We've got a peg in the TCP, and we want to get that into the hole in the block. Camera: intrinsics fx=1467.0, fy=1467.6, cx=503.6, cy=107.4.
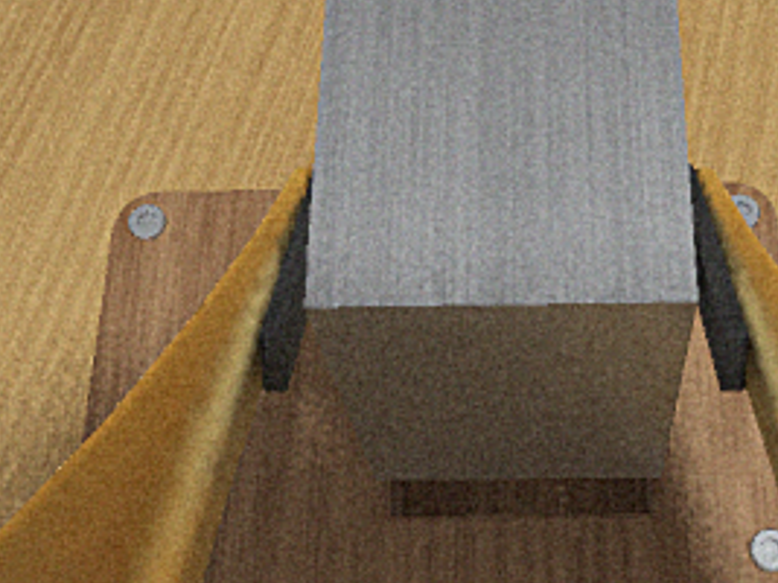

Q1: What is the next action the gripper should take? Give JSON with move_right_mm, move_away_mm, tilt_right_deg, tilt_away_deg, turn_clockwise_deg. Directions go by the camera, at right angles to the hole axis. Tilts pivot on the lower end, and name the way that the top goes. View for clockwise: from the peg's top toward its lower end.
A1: {"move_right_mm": 0.0, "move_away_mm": 0.0, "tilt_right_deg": 0, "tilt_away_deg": 0, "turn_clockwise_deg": 0}
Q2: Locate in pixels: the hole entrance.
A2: [520, 384]
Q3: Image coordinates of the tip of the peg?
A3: [517, 343]
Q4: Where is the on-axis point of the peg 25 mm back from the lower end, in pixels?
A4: [511, 267]
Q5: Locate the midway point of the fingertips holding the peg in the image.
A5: [504, 187]
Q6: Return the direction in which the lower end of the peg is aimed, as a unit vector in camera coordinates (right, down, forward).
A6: [0.04, 0.49, 0.87]
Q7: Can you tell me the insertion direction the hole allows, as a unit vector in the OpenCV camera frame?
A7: [0.04, 0.49, 0.87]
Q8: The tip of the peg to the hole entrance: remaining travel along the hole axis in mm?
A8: 16.7 mm
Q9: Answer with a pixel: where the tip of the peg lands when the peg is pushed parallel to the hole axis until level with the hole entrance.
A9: [520, 384]
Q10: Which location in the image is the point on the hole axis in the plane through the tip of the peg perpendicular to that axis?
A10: [517, 343]
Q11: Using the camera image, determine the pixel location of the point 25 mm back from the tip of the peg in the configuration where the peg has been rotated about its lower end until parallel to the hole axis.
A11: [511, 267]
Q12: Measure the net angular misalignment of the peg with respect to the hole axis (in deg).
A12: 0.0
